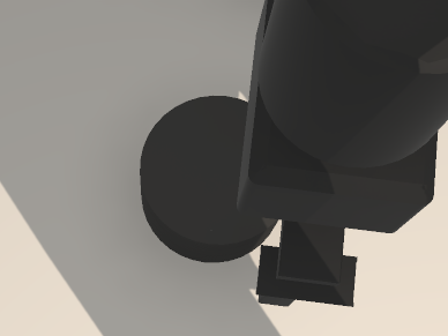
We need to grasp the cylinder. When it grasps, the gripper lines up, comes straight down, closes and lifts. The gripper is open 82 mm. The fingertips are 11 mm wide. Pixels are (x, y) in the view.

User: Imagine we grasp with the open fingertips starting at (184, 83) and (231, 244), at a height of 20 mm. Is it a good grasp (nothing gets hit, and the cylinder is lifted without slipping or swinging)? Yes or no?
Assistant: No
